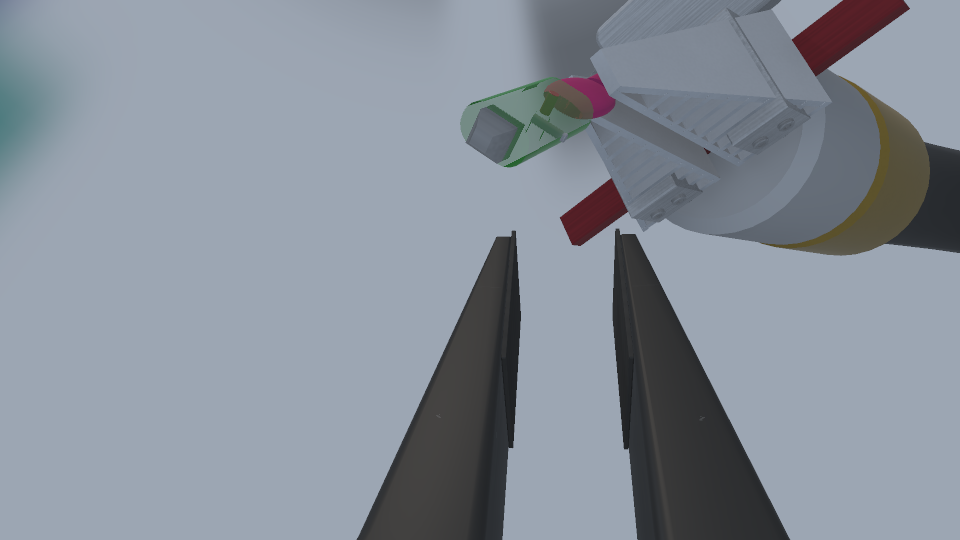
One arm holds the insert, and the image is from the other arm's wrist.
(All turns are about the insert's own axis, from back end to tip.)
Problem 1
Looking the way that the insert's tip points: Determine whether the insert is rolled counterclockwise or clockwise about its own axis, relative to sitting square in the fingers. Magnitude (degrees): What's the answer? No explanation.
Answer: Clockwise, 21°

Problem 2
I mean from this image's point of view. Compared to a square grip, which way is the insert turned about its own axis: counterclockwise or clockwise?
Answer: Counterclockwise

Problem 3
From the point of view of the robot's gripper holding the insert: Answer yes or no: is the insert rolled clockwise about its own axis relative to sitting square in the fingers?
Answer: Yes
